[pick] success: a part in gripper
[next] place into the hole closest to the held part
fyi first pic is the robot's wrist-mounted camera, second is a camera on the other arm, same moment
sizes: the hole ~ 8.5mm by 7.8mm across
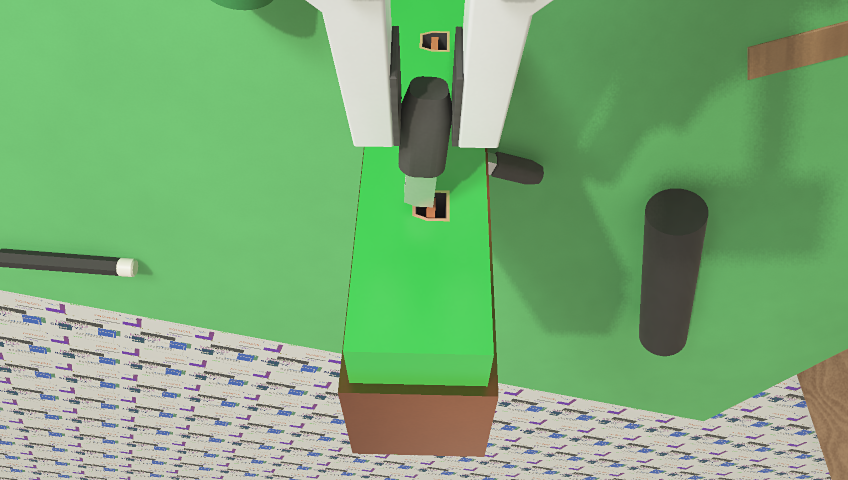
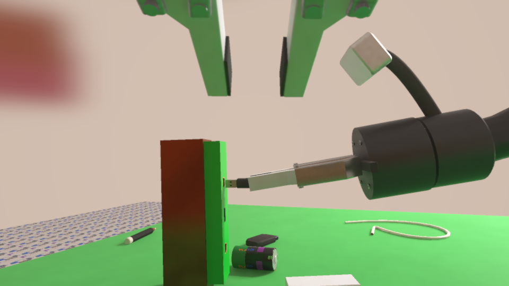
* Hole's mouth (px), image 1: (431, 205)
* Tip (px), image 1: (418, 195)
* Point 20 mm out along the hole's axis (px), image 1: (432, 150)
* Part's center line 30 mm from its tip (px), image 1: (427, 107)
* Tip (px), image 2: (226, 183)
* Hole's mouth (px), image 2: (223, 182)
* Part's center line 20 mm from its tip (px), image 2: (245, 183)
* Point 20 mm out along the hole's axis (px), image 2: (243, 181)
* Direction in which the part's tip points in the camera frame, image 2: [-0.99, 0.04, 0.16]
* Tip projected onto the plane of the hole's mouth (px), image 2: (224, 183)
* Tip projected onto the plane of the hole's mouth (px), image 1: (418, 199)
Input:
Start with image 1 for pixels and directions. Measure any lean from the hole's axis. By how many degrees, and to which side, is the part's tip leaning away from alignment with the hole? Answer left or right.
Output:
4 degrees, left
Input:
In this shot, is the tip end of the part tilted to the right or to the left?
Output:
It's tilted to the left.
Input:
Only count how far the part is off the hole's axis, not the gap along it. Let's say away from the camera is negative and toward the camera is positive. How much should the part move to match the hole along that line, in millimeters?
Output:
+1.8 mm
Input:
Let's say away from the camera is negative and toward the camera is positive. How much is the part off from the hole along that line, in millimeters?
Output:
-1.8 mm
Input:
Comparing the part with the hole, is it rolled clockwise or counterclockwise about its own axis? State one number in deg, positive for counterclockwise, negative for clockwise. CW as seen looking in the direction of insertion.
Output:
1
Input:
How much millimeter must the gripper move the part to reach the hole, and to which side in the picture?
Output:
3.2 mm to the right
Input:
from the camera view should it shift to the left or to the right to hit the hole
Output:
to the right
